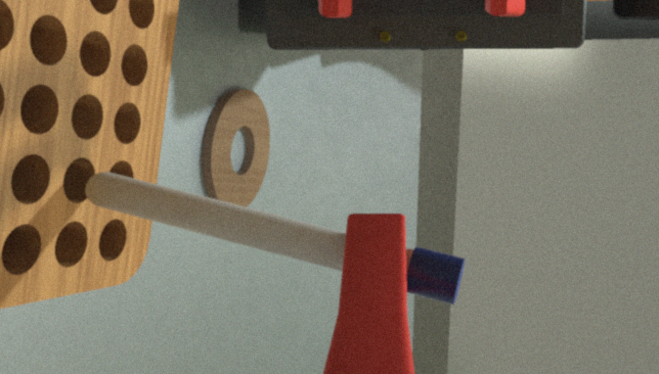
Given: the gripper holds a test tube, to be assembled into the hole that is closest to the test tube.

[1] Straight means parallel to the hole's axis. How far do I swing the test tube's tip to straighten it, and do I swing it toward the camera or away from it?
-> 5°, away from the camera
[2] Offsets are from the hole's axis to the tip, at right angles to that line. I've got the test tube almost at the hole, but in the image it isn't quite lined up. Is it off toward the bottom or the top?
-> bottom
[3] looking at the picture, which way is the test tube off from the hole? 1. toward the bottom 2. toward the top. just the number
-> 1
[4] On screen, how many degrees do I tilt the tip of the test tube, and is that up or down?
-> 6°, down
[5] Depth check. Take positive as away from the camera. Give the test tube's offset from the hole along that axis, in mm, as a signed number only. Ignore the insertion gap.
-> +0.8
